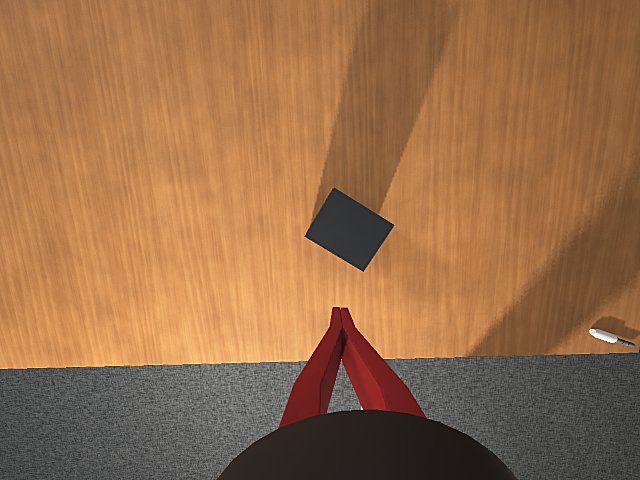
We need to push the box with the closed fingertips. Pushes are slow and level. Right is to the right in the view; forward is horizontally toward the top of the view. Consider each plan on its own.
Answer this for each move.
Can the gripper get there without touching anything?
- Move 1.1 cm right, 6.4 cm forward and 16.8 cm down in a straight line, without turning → No.
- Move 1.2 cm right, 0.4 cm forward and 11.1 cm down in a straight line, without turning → No.
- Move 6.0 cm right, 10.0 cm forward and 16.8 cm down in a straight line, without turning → No.
